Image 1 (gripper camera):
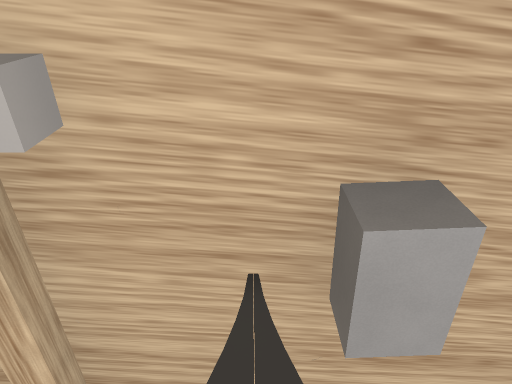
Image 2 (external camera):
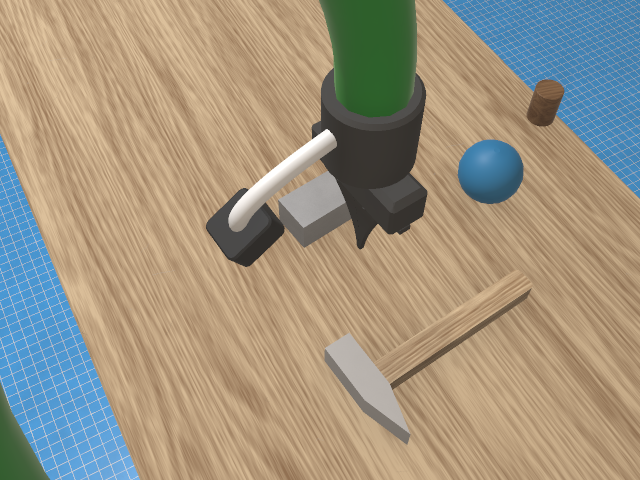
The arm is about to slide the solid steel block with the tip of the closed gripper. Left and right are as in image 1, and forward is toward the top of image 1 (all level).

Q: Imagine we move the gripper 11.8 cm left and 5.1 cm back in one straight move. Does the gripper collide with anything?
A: Yes

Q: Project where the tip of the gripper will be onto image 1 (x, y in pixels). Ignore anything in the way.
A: (7, 358)
